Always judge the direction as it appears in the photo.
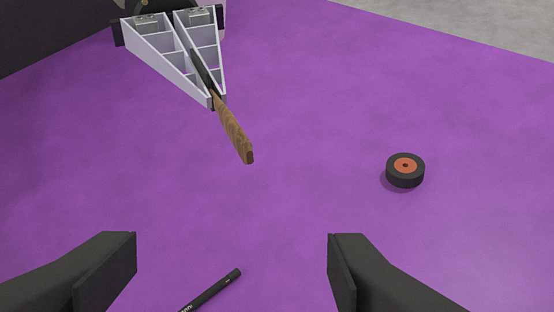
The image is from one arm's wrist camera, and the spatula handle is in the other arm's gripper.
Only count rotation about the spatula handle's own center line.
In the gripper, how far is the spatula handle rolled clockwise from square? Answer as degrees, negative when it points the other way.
-4.4
